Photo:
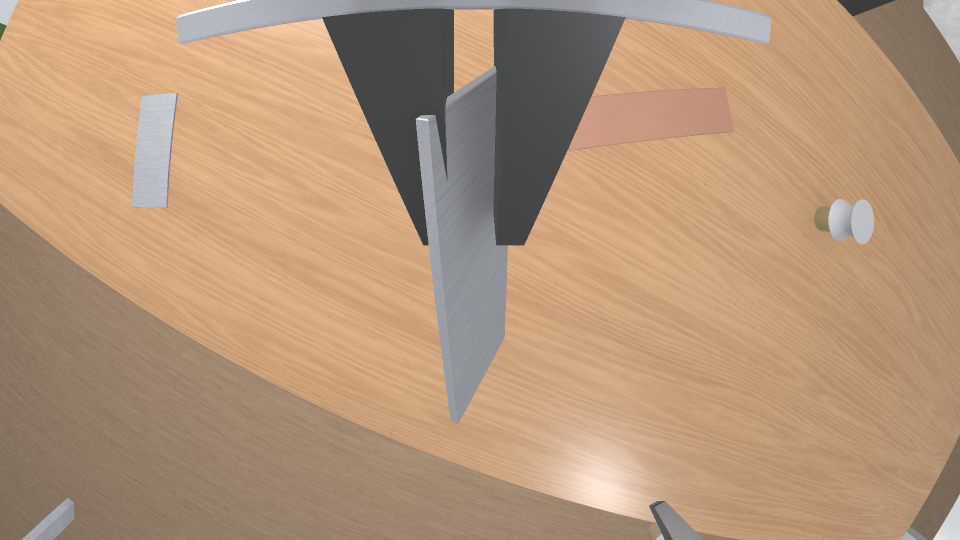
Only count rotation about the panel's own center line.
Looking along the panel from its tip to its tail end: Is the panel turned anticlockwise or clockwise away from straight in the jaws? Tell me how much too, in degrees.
24° anticlockwise
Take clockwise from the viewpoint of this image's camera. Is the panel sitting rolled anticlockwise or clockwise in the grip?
Clockwise
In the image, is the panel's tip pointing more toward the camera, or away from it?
Away
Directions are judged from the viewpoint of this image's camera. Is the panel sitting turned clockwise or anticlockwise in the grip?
Clockwise
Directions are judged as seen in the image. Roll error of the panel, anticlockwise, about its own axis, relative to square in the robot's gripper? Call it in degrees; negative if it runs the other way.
-24
